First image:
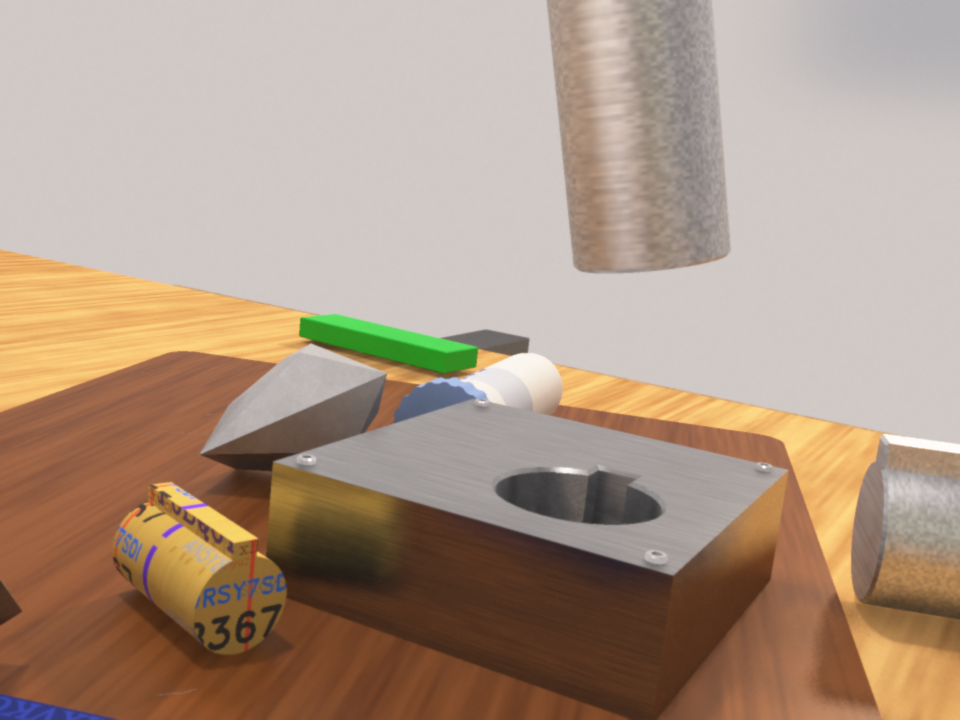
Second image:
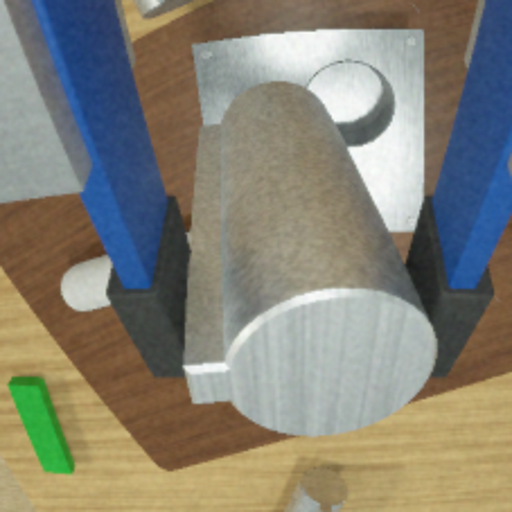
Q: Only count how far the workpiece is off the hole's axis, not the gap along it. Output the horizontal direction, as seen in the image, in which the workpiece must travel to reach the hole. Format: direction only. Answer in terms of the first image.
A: left

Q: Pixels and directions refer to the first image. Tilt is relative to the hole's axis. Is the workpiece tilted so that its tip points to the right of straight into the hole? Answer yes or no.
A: yes

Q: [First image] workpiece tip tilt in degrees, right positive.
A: 13

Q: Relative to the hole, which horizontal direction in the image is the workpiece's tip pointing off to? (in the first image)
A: Right

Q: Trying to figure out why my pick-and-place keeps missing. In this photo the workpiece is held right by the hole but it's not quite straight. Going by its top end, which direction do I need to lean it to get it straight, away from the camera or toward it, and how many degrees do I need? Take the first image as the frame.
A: Away from the camera, 2°

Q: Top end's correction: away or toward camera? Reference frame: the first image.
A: away

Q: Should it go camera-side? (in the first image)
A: Yes.
